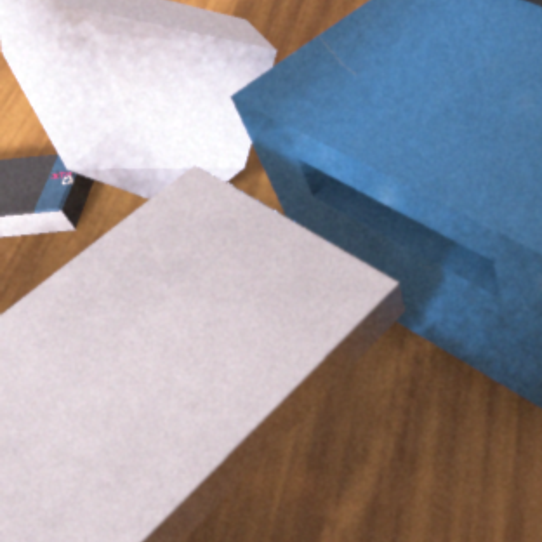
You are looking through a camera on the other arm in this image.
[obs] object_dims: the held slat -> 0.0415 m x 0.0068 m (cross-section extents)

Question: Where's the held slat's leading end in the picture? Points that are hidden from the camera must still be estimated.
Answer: x=298, y=235
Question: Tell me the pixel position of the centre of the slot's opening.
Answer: x=395, y=225
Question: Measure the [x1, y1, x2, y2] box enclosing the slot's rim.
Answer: [296, 157, 501, 299]
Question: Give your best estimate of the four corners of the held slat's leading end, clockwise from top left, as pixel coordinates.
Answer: x=195, y=164, x=399, y=281, x=406, y=309, x=210, y=194
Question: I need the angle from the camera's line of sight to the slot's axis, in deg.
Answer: 65
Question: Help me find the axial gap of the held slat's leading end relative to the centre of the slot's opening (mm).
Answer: 12.8
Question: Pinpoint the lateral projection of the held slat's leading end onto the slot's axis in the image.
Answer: x=339, y=274
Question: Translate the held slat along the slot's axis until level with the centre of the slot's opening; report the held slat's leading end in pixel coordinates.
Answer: x=356, y=187
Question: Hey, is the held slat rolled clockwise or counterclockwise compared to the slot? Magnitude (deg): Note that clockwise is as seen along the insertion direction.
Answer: 6 deg clockwise
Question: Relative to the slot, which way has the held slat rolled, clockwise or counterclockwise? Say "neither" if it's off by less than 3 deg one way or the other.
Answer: Clockwise
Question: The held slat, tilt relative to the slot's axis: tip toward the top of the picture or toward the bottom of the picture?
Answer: Up
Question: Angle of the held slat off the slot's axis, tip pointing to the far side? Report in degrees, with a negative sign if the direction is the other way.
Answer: 2
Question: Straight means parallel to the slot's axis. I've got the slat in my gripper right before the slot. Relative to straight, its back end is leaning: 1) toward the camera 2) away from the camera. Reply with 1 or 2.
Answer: 1
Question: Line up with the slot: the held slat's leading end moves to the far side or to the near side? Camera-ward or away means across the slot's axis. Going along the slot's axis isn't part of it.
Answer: Near side
